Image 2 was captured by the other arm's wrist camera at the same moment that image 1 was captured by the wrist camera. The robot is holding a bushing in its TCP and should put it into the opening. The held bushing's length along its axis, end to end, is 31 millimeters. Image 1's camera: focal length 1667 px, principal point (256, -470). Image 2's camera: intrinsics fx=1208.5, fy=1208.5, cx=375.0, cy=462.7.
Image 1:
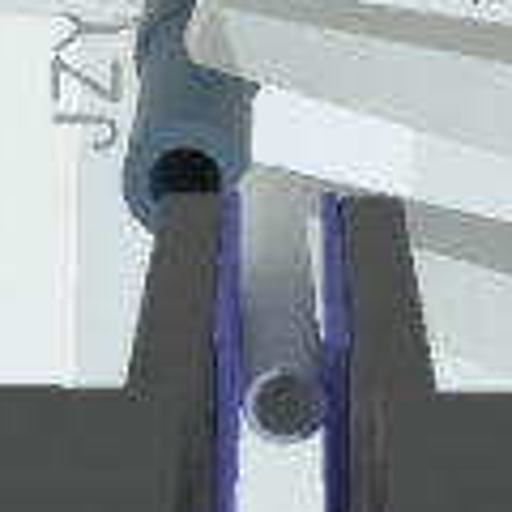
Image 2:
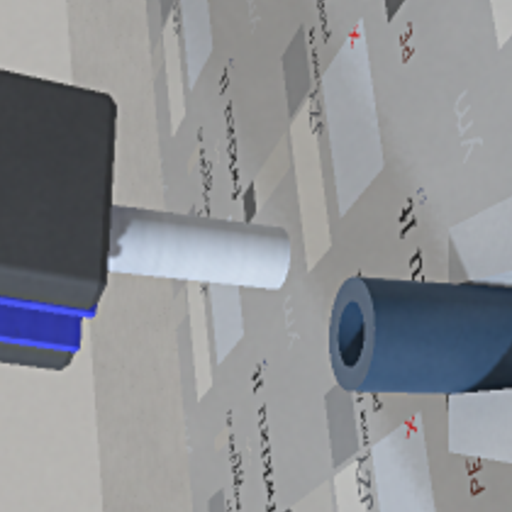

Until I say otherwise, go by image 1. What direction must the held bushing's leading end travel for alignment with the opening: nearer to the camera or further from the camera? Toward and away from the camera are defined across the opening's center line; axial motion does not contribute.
Further

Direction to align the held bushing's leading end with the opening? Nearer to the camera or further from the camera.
Further

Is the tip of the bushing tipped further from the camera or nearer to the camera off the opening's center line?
Further

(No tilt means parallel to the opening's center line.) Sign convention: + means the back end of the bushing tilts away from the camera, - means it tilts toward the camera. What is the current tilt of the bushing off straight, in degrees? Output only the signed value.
-2

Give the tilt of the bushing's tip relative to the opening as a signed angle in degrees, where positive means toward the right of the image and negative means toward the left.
-2°

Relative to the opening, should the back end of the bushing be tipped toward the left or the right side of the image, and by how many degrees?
Toward the left side, 2 degrees

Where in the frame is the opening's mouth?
(185, 182)

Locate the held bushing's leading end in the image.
(269, 197)

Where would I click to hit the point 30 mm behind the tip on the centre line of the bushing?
(284, 396)

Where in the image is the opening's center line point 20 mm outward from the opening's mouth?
(171, 298)

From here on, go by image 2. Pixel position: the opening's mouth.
(350, 334)

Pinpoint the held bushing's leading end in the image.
(278, 258)

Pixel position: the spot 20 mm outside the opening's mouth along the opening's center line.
(169, 325)

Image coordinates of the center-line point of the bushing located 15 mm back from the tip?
(129, 240)

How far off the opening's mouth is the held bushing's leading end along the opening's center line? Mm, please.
10.6 mm

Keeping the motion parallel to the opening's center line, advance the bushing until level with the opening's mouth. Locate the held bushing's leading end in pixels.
(375, 265)

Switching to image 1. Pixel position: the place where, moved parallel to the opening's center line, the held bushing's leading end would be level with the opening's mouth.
(270, 141)
